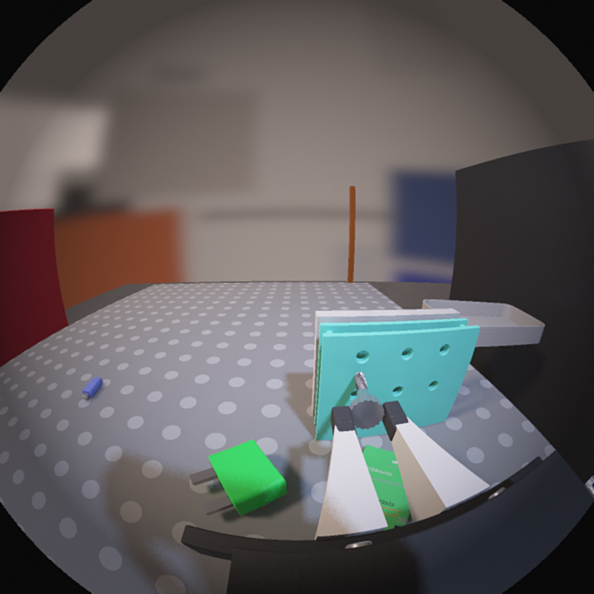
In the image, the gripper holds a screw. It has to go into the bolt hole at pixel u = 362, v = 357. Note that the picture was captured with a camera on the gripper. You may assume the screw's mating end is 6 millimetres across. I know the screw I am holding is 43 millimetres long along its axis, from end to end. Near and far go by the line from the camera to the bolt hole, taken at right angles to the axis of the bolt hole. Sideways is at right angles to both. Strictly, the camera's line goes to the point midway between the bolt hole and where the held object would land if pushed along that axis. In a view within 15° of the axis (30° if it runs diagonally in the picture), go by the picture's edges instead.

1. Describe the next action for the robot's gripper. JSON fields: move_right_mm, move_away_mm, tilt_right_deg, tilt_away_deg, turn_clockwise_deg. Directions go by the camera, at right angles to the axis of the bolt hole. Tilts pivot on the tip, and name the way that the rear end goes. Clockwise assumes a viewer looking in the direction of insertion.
{"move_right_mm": 5.9, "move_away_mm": -10.3, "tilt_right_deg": 4, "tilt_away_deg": 18, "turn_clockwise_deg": 0}
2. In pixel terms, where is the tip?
[359, 376]
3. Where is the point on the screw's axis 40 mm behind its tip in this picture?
[366, 412]
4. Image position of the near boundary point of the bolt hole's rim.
[360, 352]
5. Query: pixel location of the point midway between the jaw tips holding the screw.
[365, 410]
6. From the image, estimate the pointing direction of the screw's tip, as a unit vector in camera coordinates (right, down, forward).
[0.19, -0.03, 0.98]
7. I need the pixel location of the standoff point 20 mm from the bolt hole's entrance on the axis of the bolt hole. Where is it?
[372, 378]
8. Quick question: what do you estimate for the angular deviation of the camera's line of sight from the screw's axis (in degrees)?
23°
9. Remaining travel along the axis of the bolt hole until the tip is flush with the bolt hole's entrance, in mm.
2 mm
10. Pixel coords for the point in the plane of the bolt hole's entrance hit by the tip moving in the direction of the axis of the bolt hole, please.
[358, 374]
